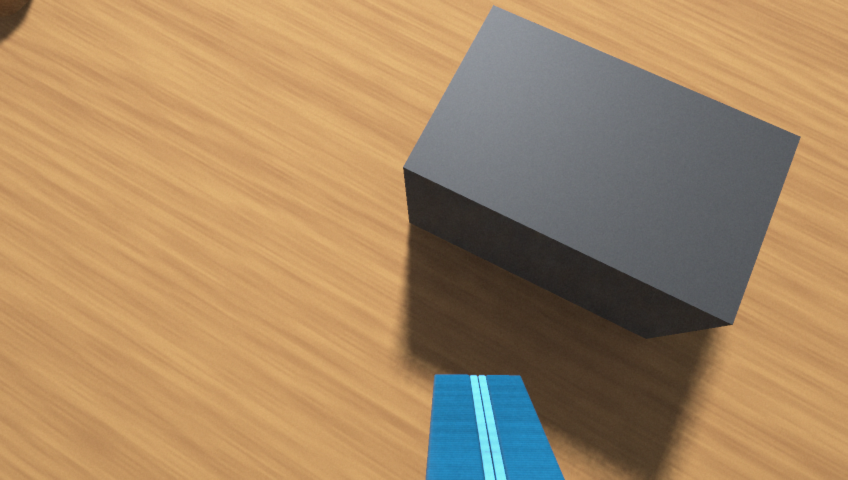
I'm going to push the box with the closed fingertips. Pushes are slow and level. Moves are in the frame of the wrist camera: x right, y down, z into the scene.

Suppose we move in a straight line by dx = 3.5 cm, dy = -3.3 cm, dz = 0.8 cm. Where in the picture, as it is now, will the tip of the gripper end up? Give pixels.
(637, 244)

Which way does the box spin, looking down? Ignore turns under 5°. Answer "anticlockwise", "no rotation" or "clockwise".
anticlockwise
